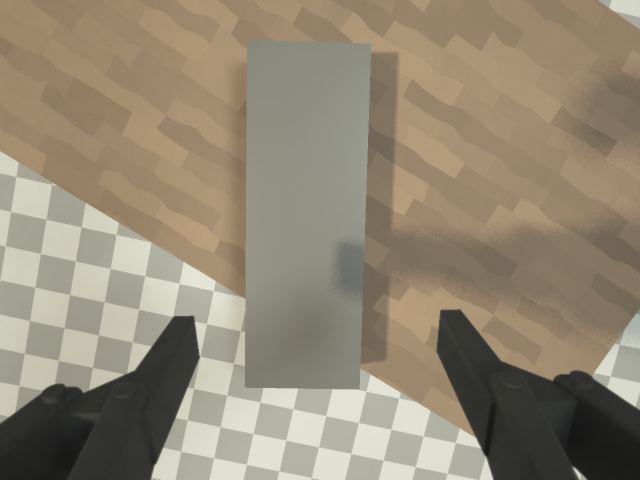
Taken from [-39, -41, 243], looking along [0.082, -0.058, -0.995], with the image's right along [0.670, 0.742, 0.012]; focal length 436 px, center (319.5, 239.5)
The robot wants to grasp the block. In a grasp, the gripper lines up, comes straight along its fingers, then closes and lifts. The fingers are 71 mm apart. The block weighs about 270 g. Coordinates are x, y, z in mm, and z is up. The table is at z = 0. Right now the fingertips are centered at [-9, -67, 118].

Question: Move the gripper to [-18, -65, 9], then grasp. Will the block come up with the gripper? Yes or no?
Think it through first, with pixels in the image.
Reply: Open fingertips: [242, 257] and [373, 254]
Their height above the table: 9 mm
Way in: clear.
The fingers overlap it by 25 mm from their tips.
Width at the pads: 58 mm
Once gripped, the pads press on it head-on.
Weight: about 270 g
Center of mass: [306, 220]
The pads can hold that.
Answer: Yes
